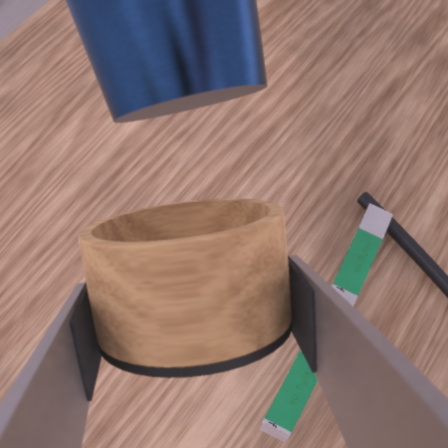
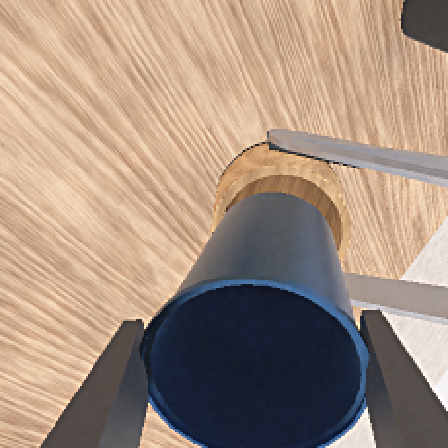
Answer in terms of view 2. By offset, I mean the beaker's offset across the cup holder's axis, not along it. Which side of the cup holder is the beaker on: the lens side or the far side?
the lens side
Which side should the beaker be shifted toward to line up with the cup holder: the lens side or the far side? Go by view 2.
the far side
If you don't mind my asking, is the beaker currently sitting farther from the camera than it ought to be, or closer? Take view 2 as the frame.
closer
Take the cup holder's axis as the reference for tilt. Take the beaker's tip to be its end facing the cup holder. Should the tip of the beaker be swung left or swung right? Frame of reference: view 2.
It should be swung left.
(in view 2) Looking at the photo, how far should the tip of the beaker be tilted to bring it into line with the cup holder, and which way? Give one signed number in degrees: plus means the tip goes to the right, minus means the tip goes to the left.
-6°
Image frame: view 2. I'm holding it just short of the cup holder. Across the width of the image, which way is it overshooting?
To the left.
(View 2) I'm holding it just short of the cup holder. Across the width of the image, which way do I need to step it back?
To the right.
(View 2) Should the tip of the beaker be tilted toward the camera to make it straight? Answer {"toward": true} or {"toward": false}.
{"toward": false}
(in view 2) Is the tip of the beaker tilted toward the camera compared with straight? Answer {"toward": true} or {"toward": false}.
{"toward": true}
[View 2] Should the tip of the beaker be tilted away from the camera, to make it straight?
Yes
